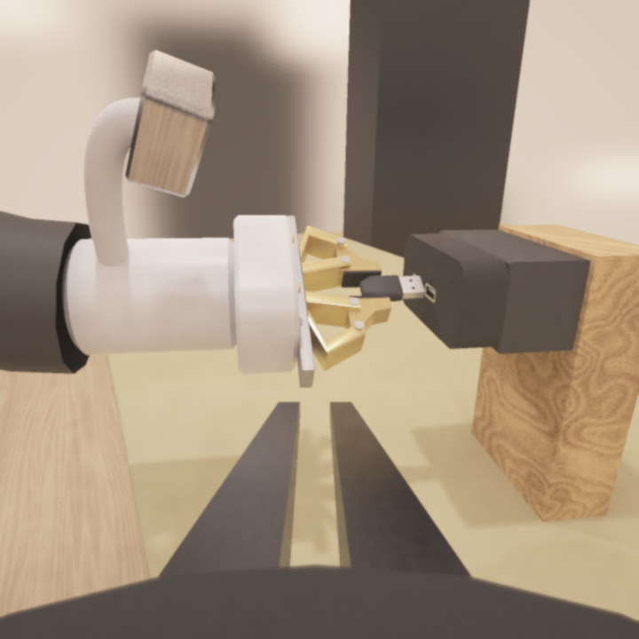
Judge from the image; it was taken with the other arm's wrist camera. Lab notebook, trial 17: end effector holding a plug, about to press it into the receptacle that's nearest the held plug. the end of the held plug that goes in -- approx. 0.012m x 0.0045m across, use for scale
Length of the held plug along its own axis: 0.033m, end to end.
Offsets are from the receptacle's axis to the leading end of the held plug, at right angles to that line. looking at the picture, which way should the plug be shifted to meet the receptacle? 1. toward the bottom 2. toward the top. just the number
1
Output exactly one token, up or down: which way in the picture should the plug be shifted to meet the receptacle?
down
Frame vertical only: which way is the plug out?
Toward the top
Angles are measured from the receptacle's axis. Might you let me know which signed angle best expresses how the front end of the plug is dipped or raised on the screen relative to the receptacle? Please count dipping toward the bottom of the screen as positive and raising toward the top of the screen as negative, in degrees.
-2°
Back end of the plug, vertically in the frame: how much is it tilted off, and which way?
2°, down
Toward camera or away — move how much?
3 mm toward the camera.
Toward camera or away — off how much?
3 mm away from the camera.
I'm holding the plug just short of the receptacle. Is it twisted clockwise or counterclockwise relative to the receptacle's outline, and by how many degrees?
Clockwise, 31 degrees.
